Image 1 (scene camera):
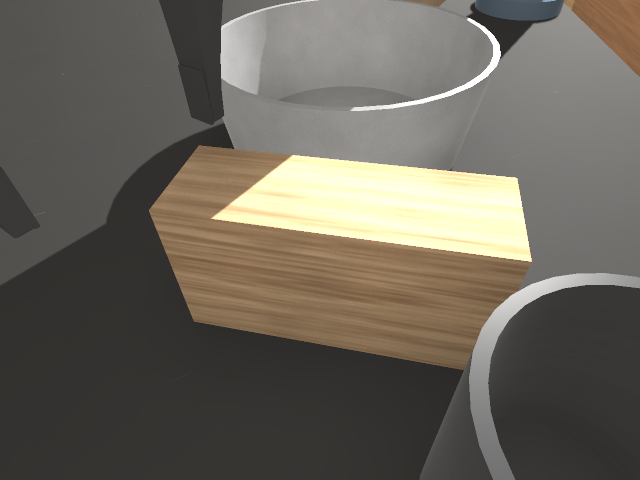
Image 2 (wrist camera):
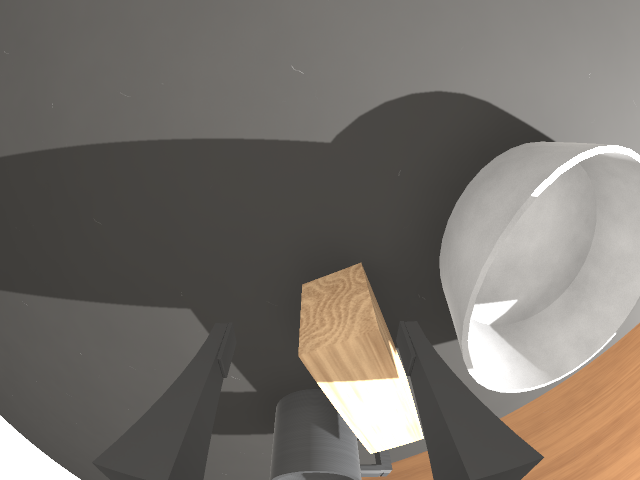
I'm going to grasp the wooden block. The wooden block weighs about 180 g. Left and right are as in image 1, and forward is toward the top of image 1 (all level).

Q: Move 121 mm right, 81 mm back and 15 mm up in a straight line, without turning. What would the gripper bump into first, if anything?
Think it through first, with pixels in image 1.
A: Path of the gripper's tip: (127, 164) to (604, 332)
Height above the table: 69 mm to 84 mm
Nothing is in the way.
Answer: Nothing
